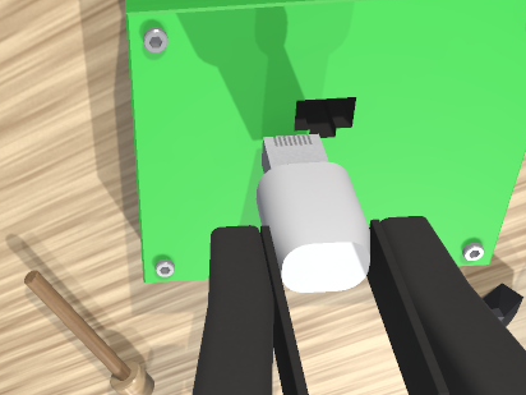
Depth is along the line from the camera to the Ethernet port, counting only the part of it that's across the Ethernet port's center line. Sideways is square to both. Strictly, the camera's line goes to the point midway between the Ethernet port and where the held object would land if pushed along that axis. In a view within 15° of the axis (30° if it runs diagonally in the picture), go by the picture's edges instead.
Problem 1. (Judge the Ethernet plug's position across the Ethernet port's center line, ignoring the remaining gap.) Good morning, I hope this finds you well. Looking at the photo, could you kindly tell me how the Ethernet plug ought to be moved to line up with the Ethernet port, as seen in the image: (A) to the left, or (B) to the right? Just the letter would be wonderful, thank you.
B
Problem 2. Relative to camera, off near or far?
Far
